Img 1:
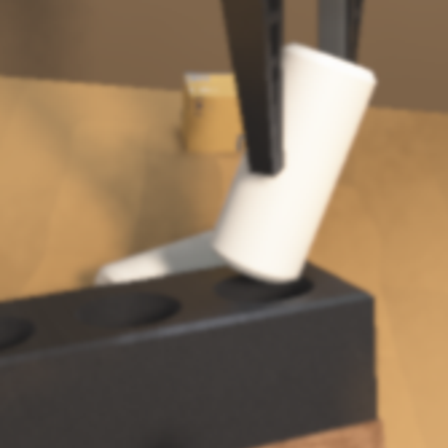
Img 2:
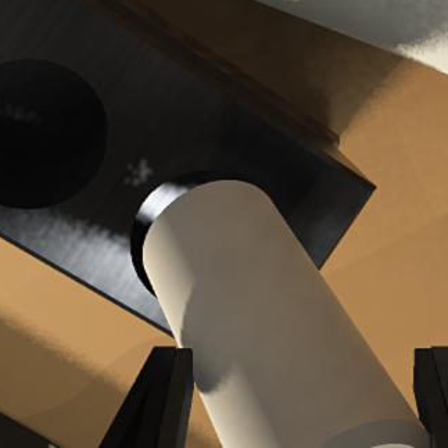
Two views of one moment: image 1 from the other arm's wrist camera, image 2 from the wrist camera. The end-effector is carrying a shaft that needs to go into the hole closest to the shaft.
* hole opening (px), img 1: (263, 286)
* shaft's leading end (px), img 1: (251, 264)
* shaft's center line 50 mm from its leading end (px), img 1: (320, 85)
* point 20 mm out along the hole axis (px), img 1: (259, 212)
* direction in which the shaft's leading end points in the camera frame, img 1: [-0.34, 0.93, 0.16]
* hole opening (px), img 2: (204, 241)
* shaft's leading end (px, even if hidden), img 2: (207, 233)
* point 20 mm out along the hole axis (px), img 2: (217, 282)
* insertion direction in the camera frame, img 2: [-0.20, -0.12, 0.97]
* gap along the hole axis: 5.6 mm
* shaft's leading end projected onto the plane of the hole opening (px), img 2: (204, 223)
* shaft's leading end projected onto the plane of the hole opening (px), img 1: (252, 284)
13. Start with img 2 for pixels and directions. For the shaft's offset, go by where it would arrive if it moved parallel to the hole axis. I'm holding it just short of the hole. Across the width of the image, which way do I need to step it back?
To the left.
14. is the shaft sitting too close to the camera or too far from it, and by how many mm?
too close to the camera, 3.3 mm
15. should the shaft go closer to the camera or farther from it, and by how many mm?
farther from the camera, 3.3 mm
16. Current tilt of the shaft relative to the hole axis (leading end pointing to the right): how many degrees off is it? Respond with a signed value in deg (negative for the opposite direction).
-7
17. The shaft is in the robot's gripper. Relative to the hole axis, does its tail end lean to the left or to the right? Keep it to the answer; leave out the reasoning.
right
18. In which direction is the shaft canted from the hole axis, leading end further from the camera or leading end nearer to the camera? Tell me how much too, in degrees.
nearer, 22°
